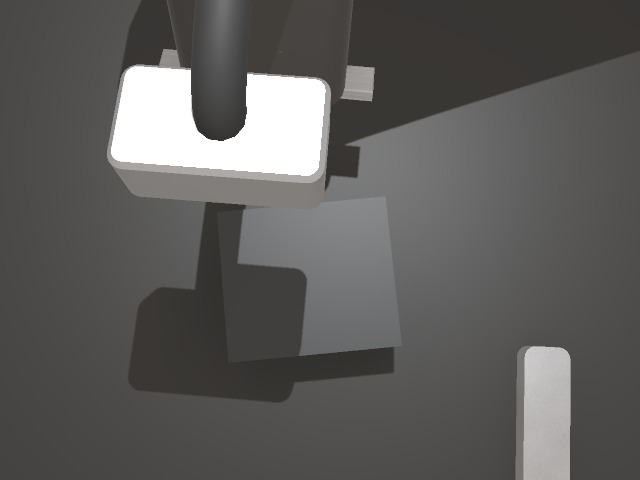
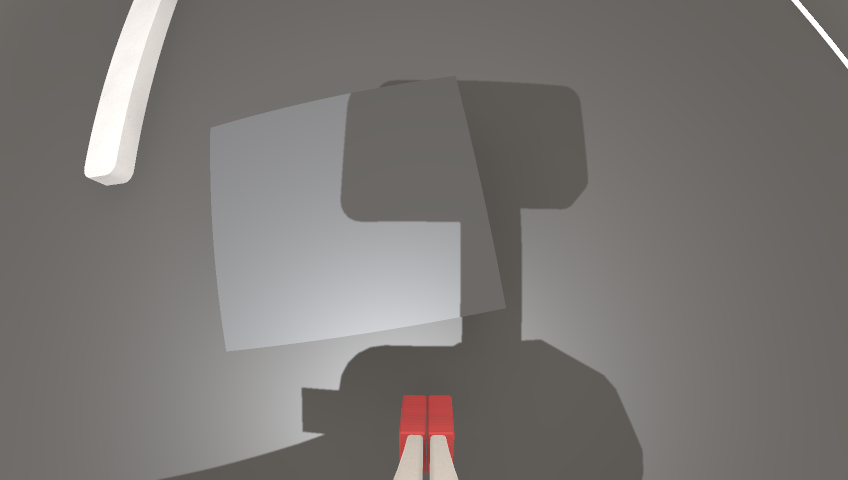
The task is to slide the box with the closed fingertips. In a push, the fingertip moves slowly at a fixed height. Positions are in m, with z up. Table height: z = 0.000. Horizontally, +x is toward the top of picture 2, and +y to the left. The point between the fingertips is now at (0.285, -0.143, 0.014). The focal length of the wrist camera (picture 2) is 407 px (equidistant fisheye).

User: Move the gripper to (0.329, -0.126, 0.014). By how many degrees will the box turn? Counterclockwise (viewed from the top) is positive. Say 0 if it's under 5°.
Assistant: 0

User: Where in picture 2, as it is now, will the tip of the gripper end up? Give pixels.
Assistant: (372, 266)

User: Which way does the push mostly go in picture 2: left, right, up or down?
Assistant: up

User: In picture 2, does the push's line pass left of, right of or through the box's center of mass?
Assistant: Through it

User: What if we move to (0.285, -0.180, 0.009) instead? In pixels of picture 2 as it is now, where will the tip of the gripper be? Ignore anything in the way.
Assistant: (544, 406)

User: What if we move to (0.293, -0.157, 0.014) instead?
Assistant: (476, 387)
